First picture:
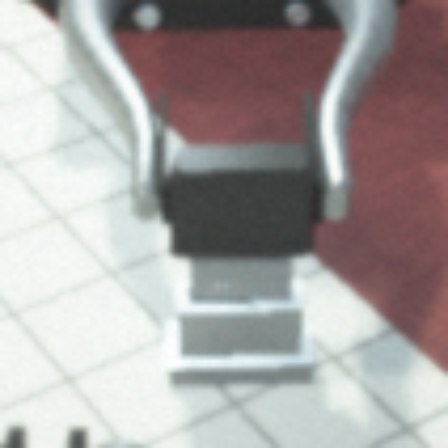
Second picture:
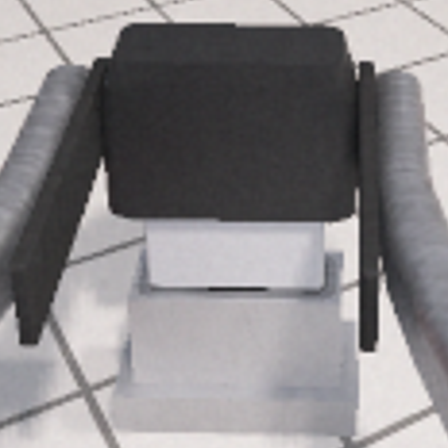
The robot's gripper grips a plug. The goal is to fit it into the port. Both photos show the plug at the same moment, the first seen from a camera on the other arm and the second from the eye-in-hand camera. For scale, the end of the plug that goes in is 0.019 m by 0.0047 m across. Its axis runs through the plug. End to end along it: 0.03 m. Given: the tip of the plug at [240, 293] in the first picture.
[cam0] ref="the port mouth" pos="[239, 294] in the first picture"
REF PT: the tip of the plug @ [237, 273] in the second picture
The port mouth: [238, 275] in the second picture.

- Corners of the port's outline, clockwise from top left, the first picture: [186, 286], [291, 284], [293, 302], [187, 304]
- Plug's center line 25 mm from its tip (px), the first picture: [241, 179]
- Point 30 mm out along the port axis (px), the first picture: [241, 160]
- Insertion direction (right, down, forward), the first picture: [0.01, 0.78, 0.63]
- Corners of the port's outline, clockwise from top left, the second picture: [155, 258], [326, 261], [325, 292], [147, 289]
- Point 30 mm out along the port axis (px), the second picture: [233, 36]
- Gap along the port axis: 0 mm
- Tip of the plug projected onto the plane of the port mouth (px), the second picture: [237, 275]
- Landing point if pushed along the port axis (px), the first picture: [240, 294]
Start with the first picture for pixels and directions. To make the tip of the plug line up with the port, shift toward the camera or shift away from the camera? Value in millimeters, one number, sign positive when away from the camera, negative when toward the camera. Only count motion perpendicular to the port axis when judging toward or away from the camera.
0
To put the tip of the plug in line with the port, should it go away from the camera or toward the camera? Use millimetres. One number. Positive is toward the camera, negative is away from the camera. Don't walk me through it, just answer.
0
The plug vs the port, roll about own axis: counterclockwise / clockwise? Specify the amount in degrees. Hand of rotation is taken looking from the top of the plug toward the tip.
0°
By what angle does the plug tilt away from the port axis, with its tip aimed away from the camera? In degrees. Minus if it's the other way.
-2
